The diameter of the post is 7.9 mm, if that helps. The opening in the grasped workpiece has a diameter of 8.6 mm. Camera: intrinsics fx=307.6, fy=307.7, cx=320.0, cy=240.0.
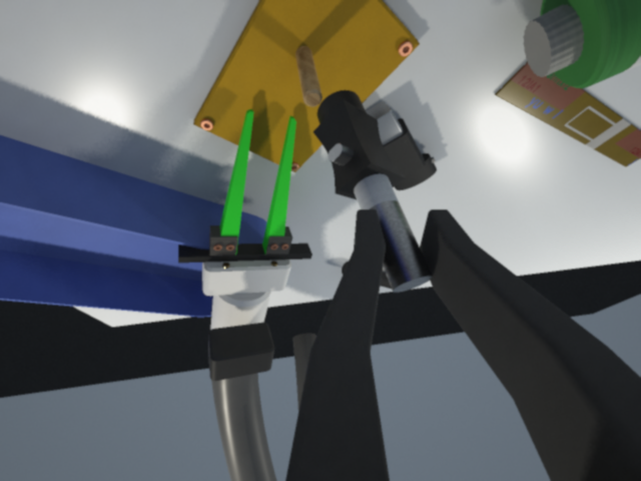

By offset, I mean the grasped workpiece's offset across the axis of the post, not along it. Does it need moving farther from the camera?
No.

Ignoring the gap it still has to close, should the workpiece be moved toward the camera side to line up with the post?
Yes

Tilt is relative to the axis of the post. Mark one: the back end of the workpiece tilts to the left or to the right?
right

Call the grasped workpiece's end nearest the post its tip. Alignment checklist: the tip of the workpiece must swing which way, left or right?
right

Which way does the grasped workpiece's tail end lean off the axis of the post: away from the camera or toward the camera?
Away

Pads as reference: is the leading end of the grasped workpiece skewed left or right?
Left

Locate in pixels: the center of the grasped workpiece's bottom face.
[338, 109]

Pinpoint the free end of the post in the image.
[313, 99]

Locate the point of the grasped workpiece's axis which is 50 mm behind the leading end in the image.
[380, 207]

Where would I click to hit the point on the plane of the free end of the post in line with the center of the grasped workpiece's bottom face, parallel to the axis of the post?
[337, 106]

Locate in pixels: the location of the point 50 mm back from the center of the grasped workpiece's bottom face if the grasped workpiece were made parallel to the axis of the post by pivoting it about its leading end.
[363, 201]

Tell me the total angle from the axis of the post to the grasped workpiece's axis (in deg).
10°
